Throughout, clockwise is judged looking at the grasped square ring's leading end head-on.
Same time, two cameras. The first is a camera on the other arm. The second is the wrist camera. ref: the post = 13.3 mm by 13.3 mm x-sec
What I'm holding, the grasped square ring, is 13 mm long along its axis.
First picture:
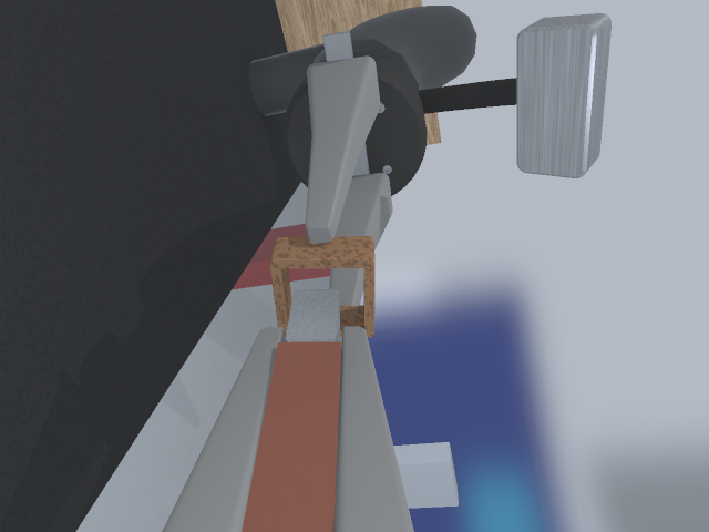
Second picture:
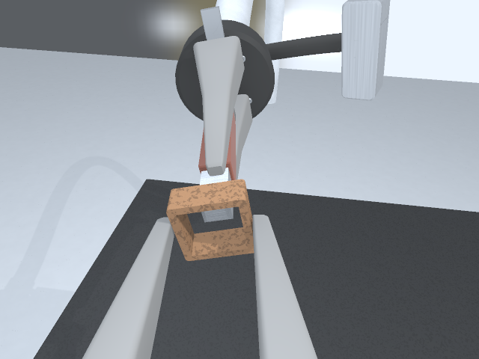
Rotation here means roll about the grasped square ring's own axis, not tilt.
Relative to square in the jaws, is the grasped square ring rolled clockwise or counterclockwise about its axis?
Clockwise

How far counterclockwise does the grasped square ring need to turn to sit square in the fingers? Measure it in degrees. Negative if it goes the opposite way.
8
